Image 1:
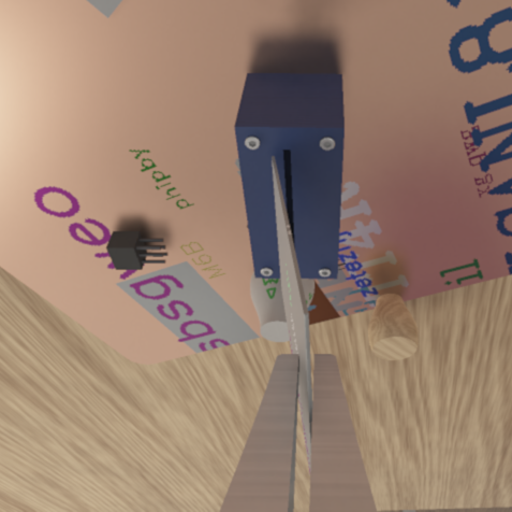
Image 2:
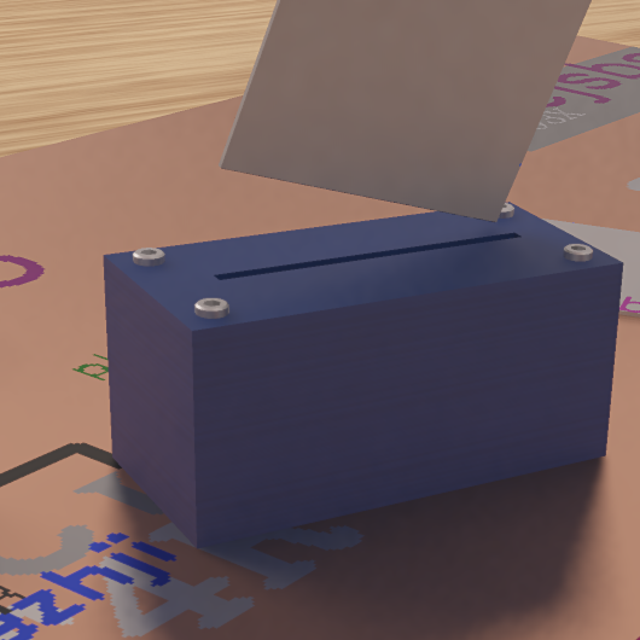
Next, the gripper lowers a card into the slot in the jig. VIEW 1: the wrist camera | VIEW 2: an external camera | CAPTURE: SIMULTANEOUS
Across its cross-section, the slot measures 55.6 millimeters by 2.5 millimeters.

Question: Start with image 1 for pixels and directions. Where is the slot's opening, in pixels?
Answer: (289, 210)
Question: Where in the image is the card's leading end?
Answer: (278, 227)
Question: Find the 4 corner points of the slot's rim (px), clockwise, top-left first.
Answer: (283, 149), (290, 149), (295, 260), (289, 260)
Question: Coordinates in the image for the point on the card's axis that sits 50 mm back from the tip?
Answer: (293, 311)
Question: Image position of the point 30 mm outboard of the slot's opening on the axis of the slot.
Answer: (285, 272)
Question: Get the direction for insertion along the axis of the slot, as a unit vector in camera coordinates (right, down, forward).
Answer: [0.01, -0.71, 0.71]
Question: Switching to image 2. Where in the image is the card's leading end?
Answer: (365, 196)
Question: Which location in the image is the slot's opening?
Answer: (375, 255)
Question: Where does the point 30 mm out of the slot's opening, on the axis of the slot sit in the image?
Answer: (379, 71)
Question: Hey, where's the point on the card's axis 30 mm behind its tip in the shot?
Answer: (433, 24)
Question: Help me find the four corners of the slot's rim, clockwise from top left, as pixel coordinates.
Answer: (213, 275), (514, 232), (522, 236), (219, 280)
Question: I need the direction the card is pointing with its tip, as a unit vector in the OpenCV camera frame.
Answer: [-0.39, 0.84, 0.38]
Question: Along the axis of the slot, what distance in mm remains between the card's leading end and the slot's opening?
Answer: 9 mm
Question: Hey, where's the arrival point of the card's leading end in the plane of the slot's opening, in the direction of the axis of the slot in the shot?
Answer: (364, 248)
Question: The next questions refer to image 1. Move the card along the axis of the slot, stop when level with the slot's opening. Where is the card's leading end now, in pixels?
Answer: (279, 210)
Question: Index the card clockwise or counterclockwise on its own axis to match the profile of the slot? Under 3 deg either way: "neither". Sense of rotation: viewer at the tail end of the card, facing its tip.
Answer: neither
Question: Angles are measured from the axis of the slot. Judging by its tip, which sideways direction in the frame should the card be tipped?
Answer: Right
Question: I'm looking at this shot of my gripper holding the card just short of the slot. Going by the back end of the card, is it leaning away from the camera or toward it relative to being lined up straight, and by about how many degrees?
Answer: Toward the camera, 18°
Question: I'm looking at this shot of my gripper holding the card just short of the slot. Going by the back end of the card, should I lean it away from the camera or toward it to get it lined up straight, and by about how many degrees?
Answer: Away from the camera, 18°
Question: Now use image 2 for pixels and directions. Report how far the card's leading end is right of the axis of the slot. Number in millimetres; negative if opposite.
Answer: -2
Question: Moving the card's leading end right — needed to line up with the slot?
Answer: yes
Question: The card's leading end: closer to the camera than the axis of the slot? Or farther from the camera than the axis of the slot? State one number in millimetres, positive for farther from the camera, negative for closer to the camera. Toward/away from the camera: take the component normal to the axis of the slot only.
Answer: +3
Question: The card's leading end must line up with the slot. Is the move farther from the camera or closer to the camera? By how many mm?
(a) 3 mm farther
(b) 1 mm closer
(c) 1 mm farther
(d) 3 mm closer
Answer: d
